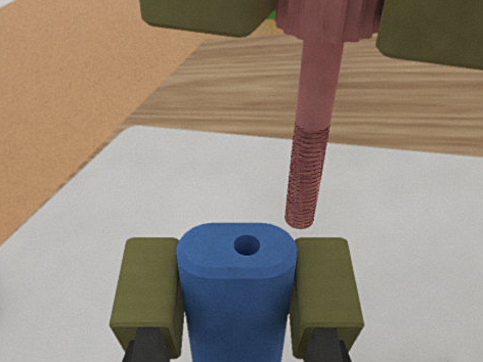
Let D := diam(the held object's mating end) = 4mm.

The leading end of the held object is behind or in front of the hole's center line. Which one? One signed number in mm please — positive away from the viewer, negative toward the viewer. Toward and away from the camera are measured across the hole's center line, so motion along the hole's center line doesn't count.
-6.6

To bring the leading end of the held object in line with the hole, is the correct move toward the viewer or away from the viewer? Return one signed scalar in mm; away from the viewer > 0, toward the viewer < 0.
6.6
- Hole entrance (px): x=246, y=245
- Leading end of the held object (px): x=299, y=219
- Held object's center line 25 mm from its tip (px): x=324, y=34
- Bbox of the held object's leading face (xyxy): [283, 208, 314, 230]
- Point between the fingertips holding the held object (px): x=326, y=18
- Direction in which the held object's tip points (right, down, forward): [0.00, 0.76, 0.65]
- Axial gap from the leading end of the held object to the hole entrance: 13.9 mm
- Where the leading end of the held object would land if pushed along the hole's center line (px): x=290, y=281
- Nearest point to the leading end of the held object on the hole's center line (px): x=248, y=182
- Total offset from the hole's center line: 9.9 mm
